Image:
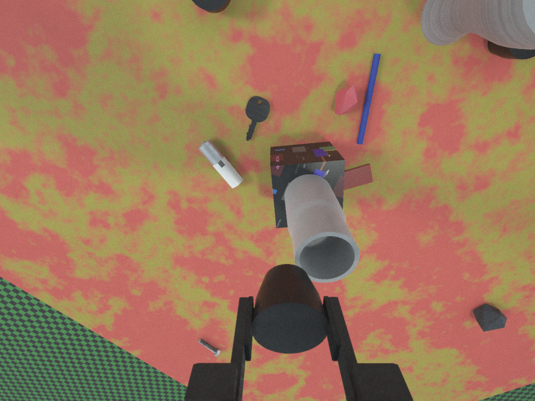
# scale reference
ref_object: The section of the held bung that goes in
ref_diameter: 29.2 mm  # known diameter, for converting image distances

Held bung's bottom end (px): (286, 281)
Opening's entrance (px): (327, 258)
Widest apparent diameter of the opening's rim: 56 px
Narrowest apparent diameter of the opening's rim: 43 px
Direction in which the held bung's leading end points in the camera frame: [0.01, -0.45, 0.89]
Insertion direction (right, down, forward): [0.01, -0.45, 0.89]
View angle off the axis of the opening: 41 degrees
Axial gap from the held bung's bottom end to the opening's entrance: 14.9 mm
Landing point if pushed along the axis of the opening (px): (284, 261)

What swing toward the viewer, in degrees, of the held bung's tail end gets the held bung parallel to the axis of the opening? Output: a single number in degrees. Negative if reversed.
0
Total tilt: 0 degrees
